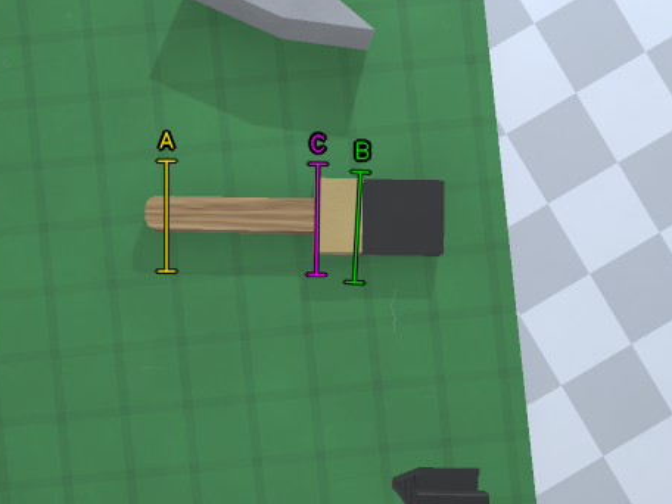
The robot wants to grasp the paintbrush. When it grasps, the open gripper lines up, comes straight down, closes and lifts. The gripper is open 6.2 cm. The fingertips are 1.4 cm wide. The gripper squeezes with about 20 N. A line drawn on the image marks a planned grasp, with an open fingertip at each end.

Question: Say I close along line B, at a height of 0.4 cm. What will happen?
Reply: It's held firmly, and lifts cleanly.
